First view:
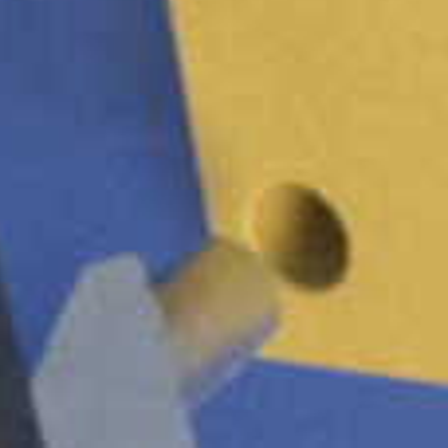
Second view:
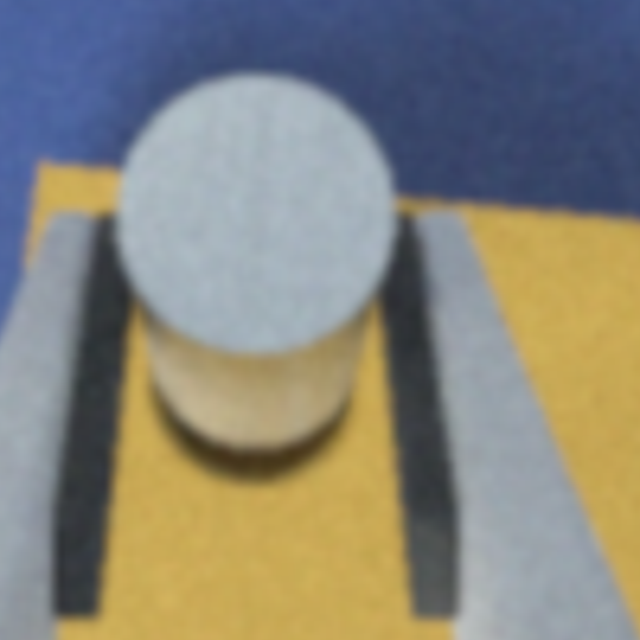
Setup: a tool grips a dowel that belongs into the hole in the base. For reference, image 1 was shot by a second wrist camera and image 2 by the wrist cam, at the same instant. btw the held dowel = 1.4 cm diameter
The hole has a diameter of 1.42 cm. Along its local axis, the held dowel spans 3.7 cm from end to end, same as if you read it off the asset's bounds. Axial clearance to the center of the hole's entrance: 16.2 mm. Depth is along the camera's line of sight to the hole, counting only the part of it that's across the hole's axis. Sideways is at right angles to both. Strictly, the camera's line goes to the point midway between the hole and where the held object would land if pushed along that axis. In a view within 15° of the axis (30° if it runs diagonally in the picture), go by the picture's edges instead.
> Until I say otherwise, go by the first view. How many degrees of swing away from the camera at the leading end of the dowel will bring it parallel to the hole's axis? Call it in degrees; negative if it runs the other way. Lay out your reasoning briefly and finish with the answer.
Leading end at (231, 292)
10 mm back along its center line: (186, 329)
If it were straight, that would be at (186, 329)
The difference has a component of 0.1 px farther from the camera
At about 6.43 px/mm, that's 0.1 / 6.43 = 0.0 mm
Its back end leans asin(0.0 / 10) = 0° that way
=> 0
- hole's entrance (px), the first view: (295, 237)
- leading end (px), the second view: (256, 333)
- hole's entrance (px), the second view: (256, 371)
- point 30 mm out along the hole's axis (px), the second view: (256, 295)
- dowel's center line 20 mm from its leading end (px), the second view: (255, 276)
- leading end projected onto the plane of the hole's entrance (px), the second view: (256, 371)
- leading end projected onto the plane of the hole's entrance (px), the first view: (295, 237)
